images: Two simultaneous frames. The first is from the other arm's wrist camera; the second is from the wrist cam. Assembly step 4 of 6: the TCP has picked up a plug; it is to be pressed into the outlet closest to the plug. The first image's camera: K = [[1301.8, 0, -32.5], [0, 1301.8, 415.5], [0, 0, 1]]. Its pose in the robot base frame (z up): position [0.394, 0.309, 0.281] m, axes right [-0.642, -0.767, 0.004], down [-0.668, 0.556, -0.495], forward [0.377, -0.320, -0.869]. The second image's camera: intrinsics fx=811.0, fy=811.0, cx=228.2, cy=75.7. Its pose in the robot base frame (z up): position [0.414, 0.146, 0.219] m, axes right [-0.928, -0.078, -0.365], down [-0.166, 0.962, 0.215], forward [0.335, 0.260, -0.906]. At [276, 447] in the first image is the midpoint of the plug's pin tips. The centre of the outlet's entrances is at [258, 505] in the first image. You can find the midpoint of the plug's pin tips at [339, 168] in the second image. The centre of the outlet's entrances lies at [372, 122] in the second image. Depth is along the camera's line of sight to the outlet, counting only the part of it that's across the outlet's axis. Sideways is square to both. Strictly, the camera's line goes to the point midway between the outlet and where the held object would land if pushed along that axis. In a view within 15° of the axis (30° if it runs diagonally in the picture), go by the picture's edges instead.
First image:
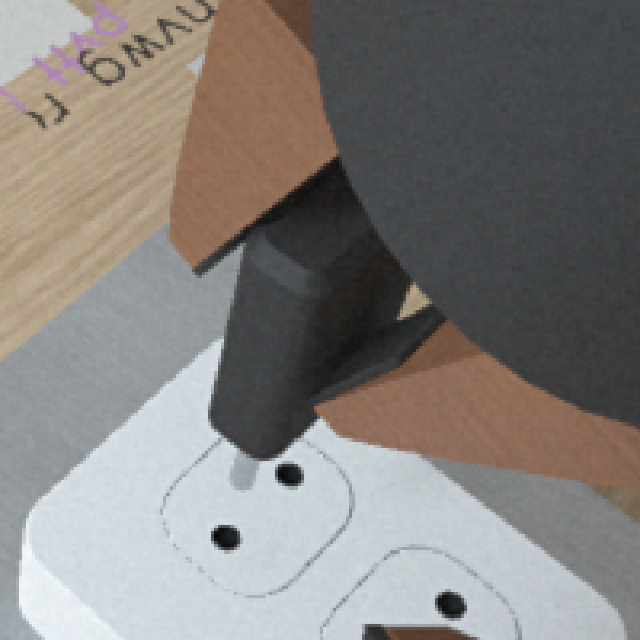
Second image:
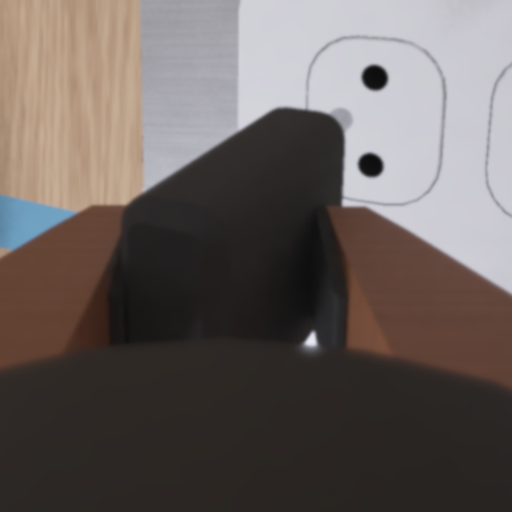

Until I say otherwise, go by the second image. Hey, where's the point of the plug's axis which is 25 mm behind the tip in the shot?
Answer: [290, 218]
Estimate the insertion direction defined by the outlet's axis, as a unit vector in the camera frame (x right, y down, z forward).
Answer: [0.37, -0.21, 0.91]
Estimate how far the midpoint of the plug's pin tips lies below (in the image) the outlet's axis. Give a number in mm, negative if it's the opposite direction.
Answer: +1.9
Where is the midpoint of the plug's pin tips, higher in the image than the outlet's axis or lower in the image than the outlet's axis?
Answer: lower
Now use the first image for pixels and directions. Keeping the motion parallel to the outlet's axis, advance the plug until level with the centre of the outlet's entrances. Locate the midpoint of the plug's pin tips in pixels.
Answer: [248, 509]
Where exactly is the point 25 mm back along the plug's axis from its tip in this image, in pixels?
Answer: [302, 365]
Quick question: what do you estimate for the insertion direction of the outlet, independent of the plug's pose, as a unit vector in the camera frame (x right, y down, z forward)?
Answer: [0.00, 0.49, 0.87]
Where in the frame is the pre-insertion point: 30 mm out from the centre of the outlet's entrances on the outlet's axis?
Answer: [293, 429]
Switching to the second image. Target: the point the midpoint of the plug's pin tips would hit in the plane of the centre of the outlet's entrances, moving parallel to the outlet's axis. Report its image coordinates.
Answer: [368, 130]
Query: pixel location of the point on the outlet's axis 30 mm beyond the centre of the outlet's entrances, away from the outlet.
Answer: [337, 167]
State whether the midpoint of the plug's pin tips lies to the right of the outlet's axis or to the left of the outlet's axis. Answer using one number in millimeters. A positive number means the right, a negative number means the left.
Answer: -0.8
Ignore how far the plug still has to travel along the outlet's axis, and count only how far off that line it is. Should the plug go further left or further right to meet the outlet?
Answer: right
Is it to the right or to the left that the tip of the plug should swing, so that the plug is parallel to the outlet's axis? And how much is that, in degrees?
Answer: 4 degrees left
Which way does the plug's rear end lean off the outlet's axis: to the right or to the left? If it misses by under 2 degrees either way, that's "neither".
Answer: left
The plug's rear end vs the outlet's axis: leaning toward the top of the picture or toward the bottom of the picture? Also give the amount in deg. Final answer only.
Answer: 0 degrees
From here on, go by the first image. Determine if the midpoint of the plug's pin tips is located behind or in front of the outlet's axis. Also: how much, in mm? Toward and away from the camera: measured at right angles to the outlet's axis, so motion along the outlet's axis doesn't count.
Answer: 1.6 mm in front
